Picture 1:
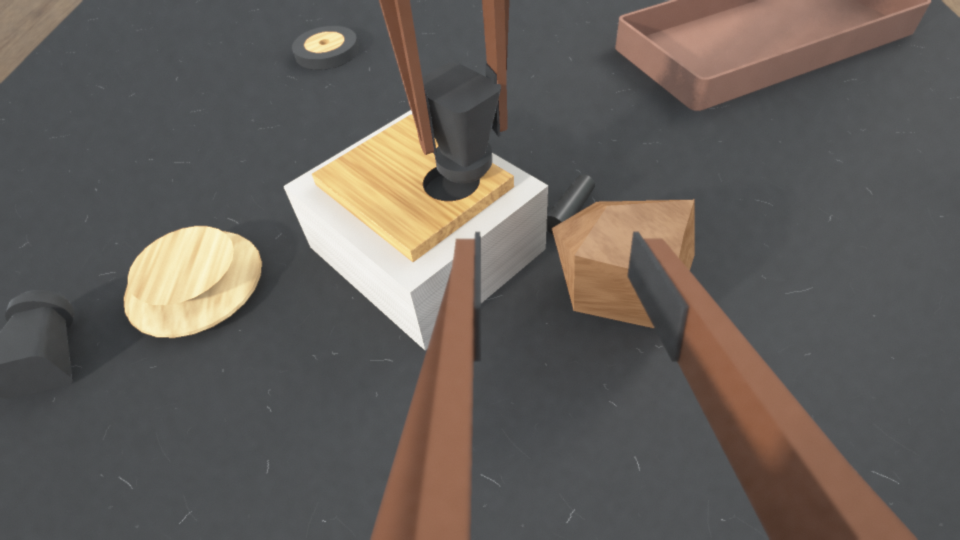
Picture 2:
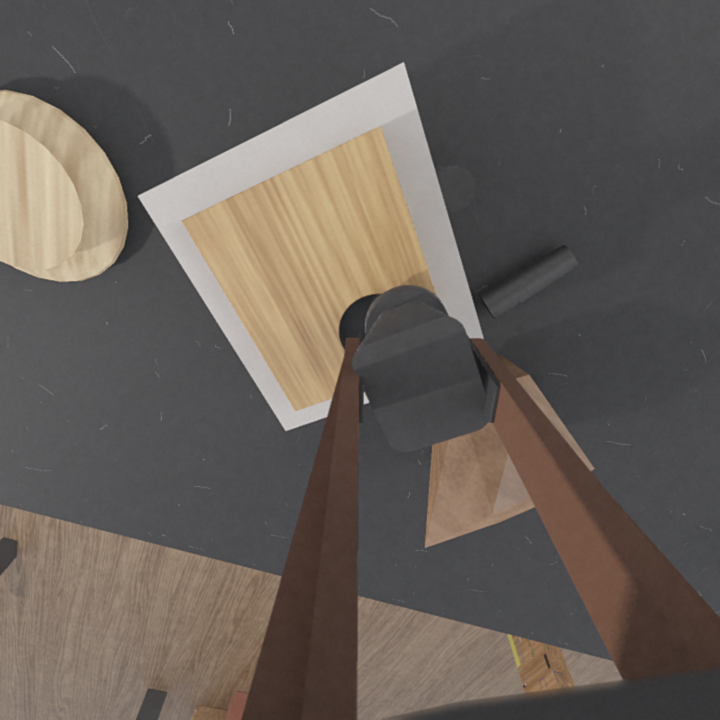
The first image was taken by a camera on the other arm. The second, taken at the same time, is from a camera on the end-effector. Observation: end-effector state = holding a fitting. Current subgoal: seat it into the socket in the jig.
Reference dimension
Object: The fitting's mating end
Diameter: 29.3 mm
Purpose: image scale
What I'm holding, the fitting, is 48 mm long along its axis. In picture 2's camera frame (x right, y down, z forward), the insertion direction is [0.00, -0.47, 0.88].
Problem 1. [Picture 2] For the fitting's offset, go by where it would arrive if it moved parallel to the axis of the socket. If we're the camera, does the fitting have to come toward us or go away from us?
away from us

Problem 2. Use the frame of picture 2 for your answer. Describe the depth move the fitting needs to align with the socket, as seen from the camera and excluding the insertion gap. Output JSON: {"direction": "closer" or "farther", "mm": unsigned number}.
{"direction": "farther", "mm": 3.1}

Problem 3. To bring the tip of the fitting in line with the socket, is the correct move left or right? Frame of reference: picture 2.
Left

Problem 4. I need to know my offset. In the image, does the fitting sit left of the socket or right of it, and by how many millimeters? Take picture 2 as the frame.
Right of it, 10.5 mm

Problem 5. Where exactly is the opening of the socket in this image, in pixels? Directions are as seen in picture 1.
(451, 181)

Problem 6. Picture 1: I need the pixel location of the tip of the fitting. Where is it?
(464, 167)

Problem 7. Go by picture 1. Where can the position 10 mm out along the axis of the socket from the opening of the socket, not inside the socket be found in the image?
(449, 166)

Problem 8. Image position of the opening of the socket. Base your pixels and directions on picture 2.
(378, 331)

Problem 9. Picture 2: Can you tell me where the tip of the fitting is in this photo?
(404, 320)

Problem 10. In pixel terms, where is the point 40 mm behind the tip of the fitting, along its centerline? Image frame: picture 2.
(419, 375)

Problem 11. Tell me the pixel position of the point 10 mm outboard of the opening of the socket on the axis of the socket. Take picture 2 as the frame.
(379, 343)

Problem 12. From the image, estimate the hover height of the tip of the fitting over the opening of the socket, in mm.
1.3 mm

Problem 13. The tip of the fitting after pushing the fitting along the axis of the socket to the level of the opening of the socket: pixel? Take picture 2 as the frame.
(404, 318)

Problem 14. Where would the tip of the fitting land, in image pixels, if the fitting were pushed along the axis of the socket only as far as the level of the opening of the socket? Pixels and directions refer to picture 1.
(465, 169)
